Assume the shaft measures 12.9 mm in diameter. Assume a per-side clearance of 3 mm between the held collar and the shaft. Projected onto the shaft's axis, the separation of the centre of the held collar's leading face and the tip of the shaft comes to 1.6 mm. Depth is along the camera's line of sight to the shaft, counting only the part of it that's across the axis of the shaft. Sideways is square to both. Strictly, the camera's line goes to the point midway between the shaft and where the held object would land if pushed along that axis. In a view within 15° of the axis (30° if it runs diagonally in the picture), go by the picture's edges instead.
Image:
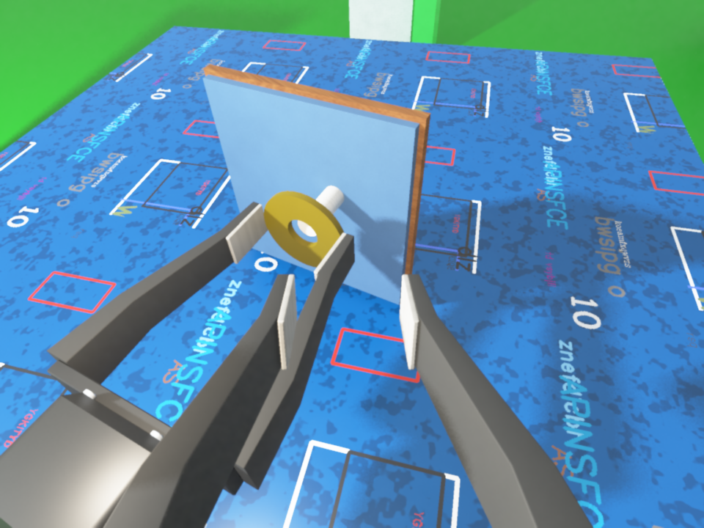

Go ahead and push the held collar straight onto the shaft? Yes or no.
Yes. It's lined up and straight, so slide it straight on.
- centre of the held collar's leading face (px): (306, 229)
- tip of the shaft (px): (307, 227)
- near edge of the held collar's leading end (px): (325, 206)
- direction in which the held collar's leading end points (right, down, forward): [0.46, -0.66, 0.59]
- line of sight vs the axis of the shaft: 53°
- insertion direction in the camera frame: [0.46, -0.66, 0.59]
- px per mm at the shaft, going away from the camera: 1.1
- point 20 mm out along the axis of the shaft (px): (287, 250)
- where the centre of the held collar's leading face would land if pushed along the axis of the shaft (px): (308, 227)
